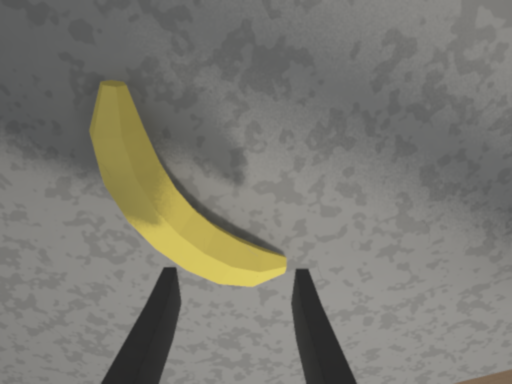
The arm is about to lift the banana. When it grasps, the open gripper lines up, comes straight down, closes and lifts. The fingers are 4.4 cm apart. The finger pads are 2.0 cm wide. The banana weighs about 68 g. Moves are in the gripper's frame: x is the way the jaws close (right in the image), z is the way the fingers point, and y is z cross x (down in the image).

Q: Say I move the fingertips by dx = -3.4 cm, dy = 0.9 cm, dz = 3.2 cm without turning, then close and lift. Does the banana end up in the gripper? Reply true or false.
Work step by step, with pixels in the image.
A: Open fingertips: [122, 246] and [213, 248]
Their height above the table: 3.3 cm
Way in: clear.
Between the pads: nothing. They close 0.5 cm short of it.
Answer: false
